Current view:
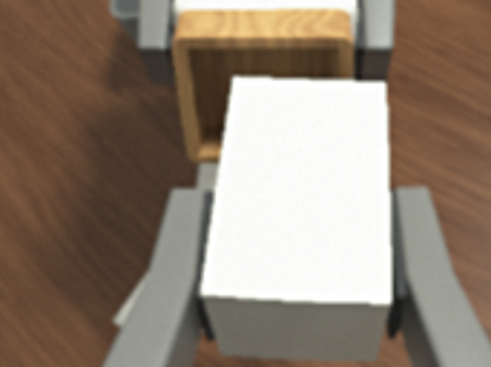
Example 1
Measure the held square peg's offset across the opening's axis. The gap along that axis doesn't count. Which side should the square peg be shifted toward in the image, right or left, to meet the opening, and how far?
Left, 8.9 mm
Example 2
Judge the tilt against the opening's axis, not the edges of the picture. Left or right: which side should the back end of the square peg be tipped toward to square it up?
Right
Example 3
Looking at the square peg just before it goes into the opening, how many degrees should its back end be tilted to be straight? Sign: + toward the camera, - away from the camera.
+8°
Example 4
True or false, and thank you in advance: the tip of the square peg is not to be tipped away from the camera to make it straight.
False
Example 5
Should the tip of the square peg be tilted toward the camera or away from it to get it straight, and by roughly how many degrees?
Away from the camera, 8°
